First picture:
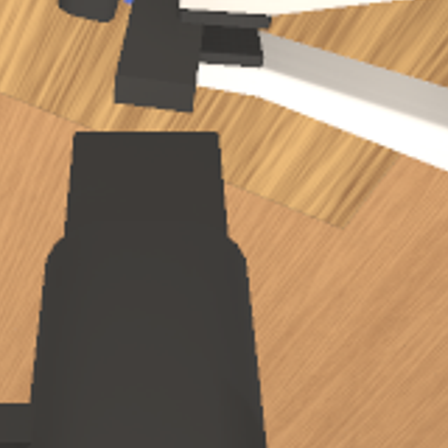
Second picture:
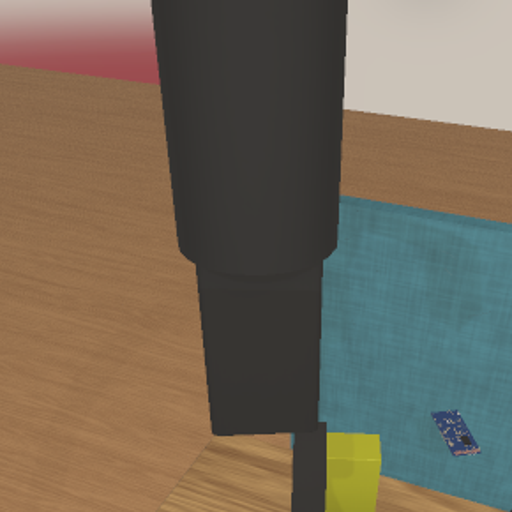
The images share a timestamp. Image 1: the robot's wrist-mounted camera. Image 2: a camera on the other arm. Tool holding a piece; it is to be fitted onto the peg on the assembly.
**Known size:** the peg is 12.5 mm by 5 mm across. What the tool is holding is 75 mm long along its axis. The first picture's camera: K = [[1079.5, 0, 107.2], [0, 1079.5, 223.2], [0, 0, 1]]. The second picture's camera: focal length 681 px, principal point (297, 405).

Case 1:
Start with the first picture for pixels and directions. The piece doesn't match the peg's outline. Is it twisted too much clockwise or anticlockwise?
anticlockwise

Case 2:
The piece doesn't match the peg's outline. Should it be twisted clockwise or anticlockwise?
clockwise

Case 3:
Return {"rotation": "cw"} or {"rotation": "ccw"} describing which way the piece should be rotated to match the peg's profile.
{"rotation": "cw"}

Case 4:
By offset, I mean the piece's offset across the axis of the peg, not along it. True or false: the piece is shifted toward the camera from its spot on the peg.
False

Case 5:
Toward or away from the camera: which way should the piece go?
Toward the camera

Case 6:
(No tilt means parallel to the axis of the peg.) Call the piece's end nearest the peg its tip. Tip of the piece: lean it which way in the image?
Right

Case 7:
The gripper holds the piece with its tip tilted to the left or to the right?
The tip is tilted to the left.

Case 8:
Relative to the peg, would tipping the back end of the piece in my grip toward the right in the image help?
No
